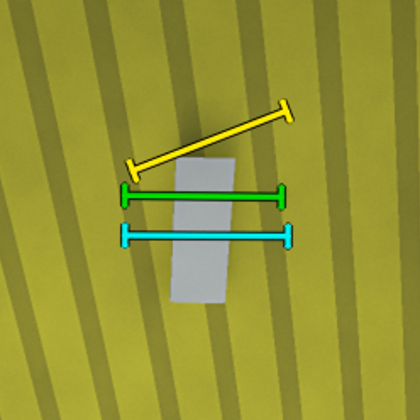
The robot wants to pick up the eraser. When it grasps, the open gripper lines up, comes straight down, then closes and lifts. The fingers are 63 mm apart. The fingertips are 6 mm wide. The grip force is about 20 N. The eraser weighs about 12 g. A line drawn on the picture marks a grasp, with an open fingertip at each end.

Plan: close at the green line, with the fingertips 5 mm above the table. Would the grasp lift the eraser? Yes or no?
Yes
